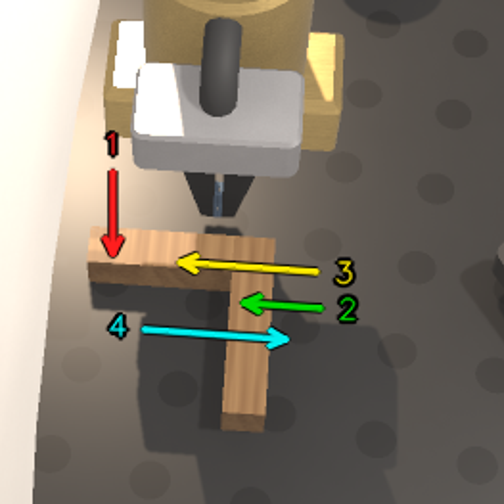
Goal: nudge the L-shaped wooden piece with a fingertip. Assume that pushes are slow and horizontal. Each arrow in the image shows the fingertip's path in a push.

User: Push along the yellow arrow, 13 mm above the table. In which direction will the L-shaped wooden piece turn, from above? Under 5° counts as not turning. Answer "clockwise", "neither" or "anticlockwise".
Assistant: anticlockwise
